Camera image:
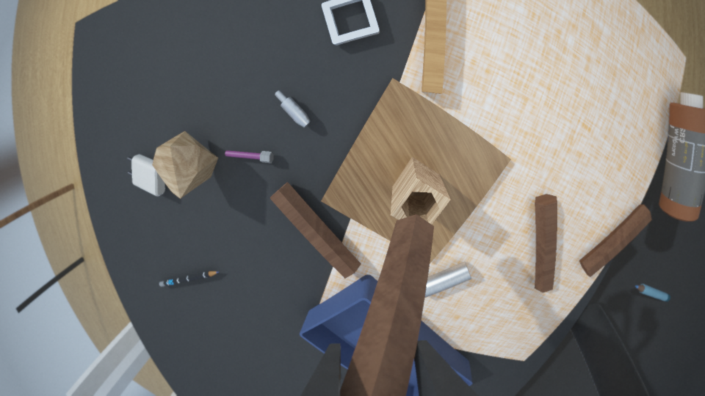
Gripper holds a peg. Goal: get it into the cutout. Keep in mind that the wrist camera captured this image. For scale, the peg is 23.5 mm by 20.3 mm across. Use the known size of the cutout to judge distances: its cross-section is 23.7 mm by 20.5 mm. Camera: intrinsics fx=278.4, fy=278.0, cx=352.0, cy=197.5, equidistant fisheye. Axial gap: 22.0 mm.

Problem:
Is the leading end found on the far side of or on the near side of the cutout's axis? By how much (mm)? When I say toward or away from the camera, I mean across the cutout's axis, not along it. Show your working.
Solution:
Leading end at (414, 231), cutout at (420, 207)
Gap along the axis ≈ 22.0 mm
Pushed straight in, it lands at (412, 214)
Its miss has a component of 5.0 px to the far side
Scale that way ≈ 1.49 px/mm
Offset = 5.0 / 1.49 = 3.4 mm
Answer: 3.4 mm to the far side

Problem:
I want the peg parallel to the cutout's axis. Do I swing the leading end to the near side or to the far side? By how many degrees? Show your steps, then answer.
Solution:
Leading end at (414, 231)
50 mm back along its center line: (397, 305)
If it were straight, that would be at (418, 291)
The difference has a component of 14.2 px to the far side
At about 1.83 px/mm, that's 14.2 / 1.83 = 7.8 mm
Its back end leans asin(7.8 / 50) = 9° that way, so its leading end points to the near side
Answer: 9° to the far side
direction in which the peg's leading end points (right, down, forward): [0.30, -0.52, 0.80]
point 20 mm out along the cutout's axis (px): (422, 222)
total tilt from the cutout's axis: 14°
